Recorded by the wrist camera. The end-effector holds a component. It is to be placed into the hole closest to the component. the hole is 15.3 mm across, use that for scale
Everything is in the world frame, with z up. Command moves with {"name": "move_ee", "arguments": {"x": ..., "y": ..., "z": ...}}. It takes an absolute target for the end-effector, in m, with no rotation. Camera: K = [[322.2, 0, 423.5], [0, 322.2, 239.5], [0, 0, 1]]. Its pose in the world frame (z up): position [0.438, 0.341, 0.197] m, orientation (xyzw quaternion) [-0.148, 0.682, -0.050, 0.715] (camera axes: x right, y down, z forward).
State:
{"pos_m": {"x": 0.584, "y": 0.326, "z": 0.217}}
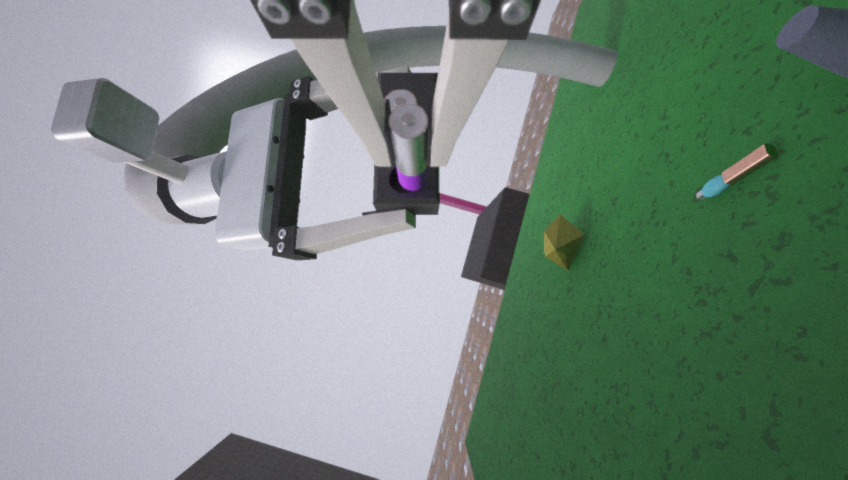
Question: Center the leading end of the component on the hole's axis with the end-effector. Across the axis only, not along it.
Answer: {"name": "move_ee", "arguments": {"x": 0.584, "y": 0.327, "z": 0.221}}
